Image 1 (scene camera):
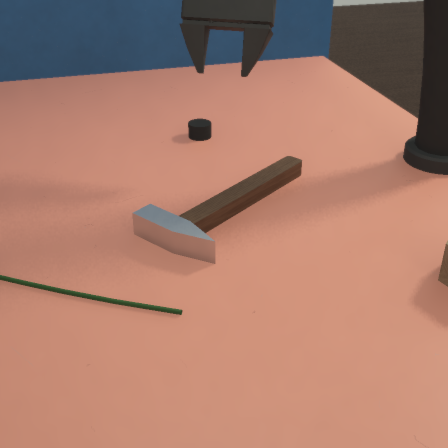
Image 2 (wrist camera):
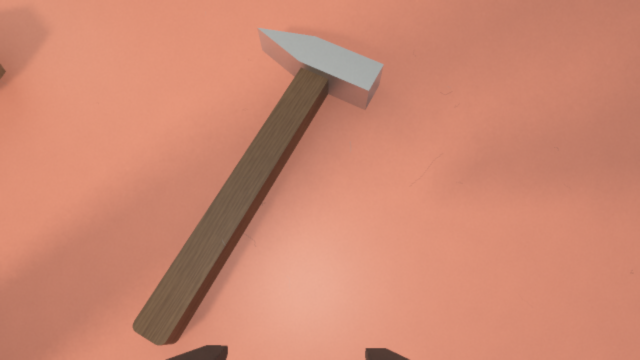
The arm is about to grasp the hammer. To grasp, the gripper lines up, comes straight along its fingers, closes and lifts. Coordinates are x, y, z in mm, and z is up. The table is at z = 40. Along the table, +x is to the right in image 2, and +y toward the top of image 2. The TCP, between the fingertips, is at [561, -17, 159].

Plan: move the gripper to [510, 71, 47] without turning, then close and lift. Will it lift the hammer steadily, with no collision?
No

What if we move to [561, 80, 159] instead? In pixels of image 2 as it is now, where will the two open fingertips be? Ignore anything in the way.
[247, 107] and [355, 108]

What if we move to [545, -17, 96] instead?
[225, 343] and [320, 345]

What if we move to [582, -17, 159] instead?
[289, 350] and [428, 352]
